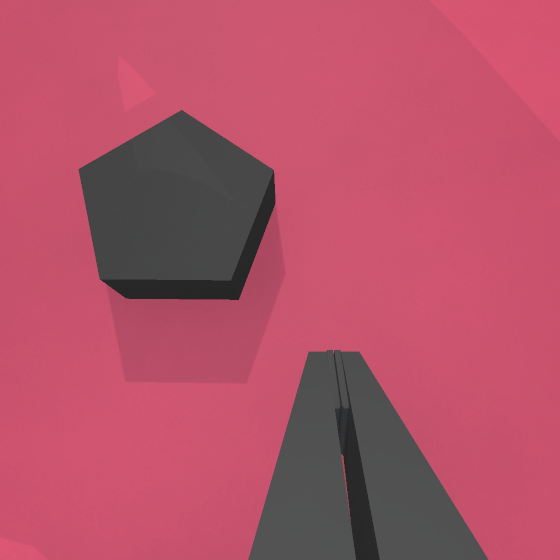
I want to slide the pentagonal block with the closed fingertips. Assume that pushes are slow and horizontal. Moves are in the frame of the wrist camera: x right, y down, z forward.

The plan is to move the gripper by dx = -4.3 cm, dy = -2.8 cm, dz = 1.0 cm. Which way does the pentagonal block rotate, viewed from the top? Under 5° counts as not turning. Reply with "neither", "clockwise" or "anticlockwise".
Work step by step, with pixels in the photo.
The push goes from (331, 373) to (148, 247).
In the photo, it goes mostly left.
The center of mass is at (181, 214).
The push's line passes below the center of mass.
Pushing left, below the center of mass, turns it clockwise.
Answer: clockwise
